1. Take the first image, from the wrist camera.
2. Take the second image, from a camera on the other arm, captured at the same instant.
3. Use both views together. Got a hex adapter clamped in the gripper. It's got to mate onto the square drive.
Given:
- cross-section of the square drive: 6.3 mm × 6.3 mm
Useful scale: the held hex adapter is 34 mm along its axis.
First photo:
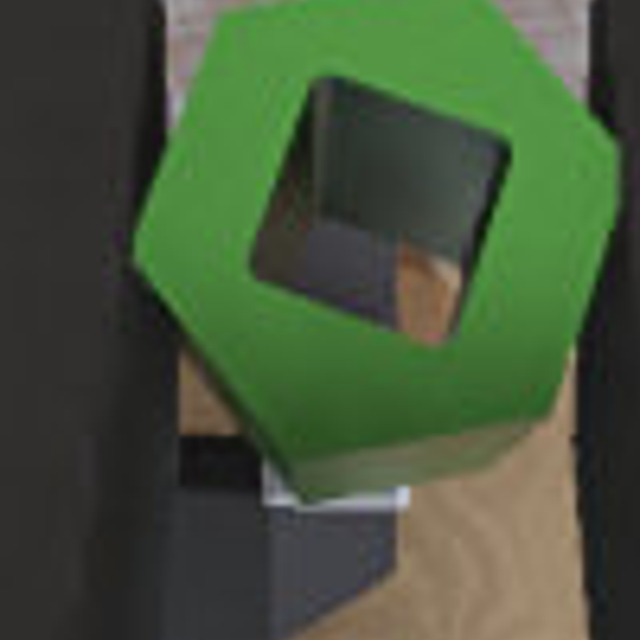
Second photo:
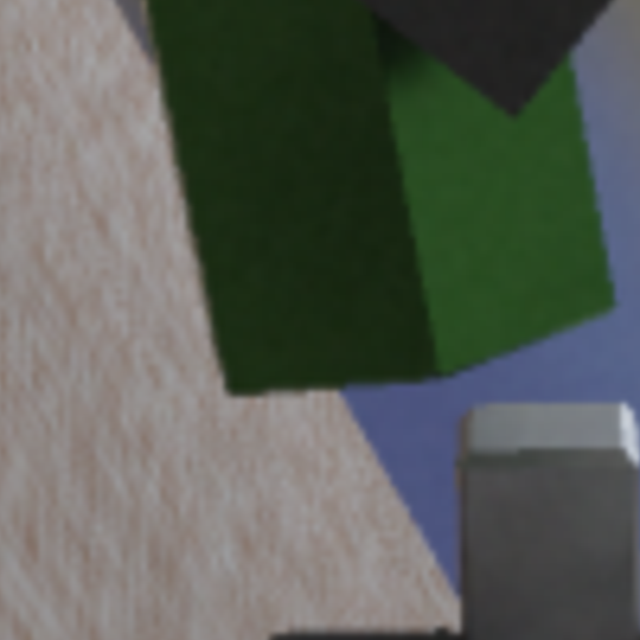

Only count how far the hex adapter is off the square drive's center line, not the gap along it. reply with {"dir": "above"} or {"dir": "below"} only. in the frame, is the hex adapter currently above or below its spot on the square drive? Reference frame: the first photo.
{"dir": "above"}
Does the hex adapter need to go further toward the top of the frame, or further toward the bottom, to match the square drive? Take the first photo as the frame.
Further toward the bottom
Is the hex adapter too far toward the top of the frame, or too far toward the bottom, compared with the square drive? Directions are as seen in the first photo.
Too far toward the top
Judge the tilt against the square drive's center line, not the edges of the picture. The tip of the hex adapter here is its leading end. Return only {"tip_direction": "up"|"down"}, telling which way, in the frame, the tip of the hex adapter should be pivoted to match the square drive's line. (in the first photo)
{"tip_direction": "up"}
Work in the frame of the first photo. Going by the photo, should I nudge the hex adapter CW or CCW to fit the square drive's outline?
Nudge it 19° CCW.
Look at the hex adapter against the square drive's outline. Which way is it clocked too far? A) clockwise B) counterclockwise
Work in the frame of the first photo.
A
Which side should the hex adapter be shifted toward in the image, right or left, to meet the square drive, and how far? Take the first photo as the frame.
Left, 1.3 mm
